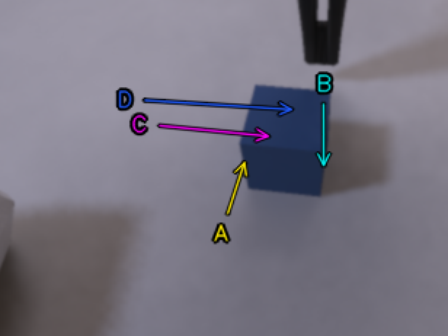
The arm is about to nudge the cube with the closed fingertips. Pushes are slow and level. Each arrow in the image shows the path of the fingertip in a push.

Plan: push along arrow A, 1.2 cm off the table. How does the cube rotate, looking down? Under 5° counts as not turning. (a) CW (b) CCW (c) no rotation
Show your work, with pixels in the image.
The push goes from (227, 213) to (244, 162).
In the image, it goes mostly up.
The center of mass is at (288, 141).
The push's line passes left of the center of mass.
Pushing up, left of the center of mass, turns it clockwise.
Answer: a
